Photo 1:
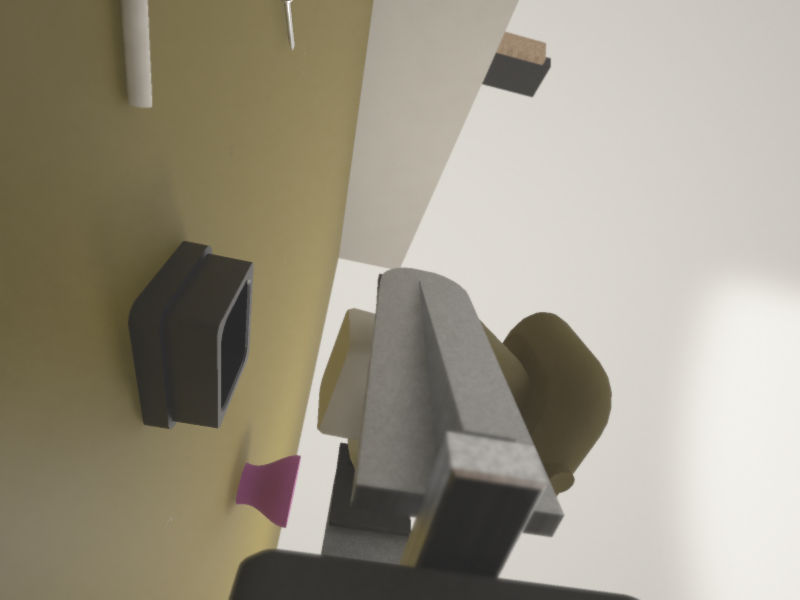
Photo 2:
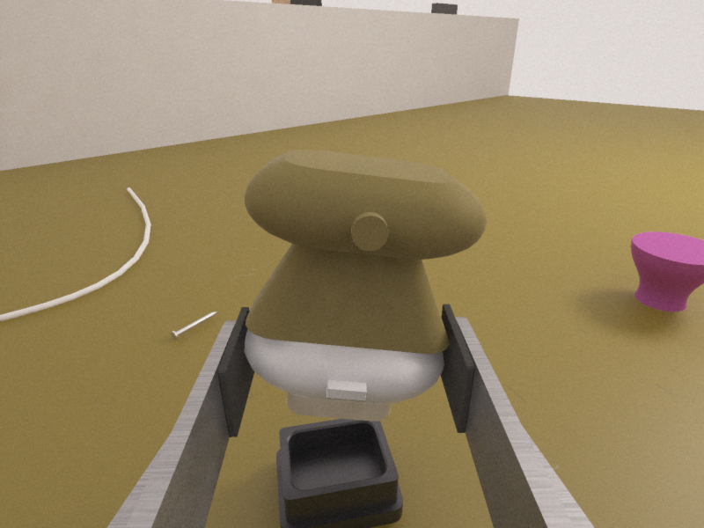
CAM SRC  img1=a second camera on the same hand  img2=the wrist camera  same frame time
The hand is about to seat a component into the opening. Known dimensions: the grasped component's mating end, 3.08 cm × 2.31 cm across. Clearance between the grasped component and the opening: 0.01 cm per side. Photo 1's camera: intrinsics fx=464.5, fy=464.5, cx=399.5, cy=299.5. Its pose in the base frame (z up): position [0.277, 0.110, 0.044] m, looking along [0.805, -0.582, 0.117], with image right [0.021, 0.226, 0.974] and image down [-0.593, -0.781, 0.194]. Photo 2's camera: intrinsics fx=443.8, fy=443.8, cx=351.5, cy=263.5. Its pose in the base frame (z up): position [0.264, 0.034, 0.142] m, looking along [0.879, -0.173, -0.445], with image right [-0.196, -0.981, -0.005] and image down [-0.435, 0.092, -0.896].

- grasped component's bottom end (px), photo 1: [333, 368]
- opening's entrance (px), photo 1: [236, 344]
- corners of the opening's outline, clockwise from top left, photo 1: [250, 273], [246, 356], [221, 416], [221, 329]
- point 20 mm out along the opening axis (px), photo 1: [310, 358]
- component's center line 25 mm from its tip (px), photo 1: [417, 387]
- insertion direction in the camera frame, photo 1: [-0.97, -0.19, -0.12]
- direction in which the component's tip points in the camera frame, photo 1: [-0.93, -0.26, -0.26]
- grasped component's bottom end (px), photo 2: [338, 394]
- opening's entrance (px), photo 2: [335, 452]
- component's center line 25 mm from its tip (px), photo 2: [347, 323]
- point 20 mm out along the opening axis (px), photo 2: [334, 408]
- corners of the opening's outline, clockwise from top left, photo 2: [287, 433], [372, 419], [389, 473], [292, 491]
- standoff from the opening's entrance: 26 mm
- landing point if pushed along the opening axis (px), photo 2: [339, 454]
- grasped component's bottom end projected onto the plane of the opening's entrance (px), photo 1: [234, 350]

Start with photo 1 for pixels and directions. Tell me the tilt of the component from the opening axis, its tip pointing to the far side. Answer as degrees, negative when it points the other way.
-9

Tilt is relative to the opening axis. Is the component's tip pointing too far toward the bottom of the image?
No

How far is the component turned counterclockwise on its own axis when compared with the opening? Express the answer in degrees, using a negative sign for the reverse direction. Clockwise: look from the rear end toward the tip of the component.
-10
